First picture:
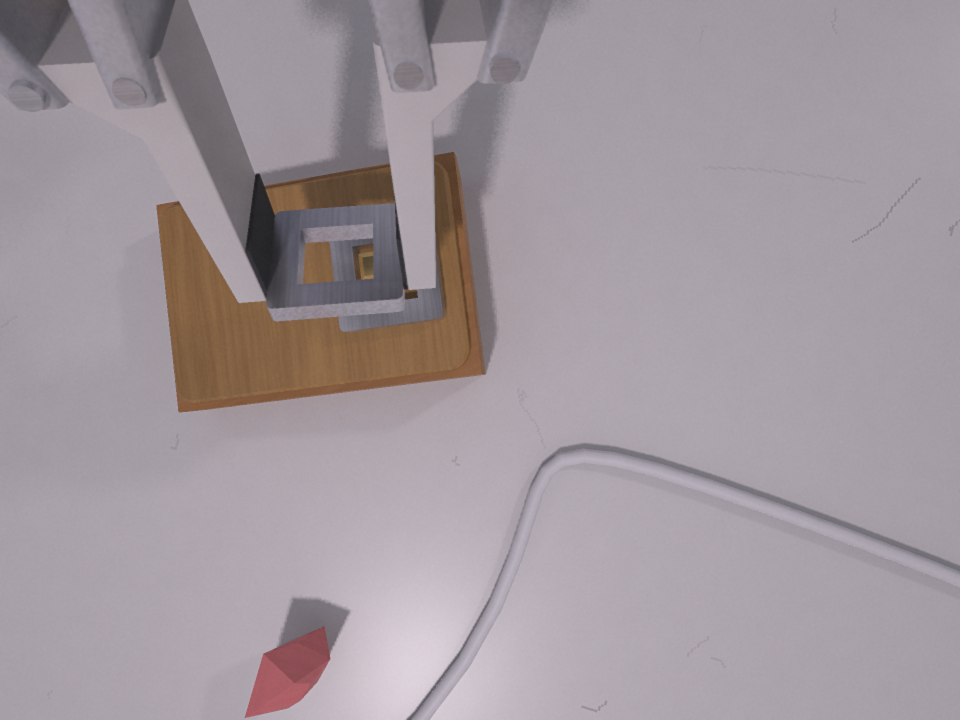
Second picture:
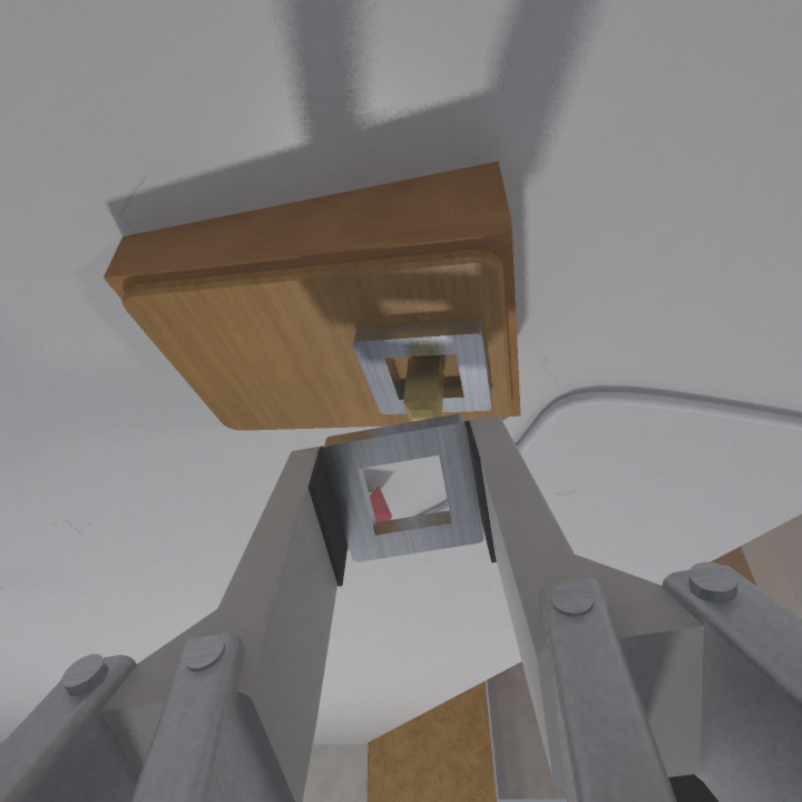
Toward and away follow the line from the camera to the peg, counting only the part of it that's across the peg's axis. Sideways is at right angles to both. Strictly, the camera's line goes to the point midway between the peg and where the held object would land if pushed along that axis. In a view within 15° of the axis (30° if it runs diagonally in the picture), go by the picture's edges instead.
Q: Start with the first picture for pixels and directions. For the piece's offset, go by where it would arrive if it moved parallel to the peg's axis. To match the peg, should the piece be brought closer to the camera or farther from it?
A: Closer

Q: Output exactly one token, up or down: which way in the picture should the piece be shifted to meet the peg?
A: up

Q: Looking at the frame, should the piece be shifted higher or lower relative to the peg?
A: Higher

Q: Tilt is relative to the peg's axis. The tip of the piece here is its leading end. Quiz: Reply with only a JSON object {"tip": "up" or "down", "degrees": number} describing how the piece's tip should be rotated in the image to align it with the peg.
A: {"tip": "up", "degrees": 31.7}
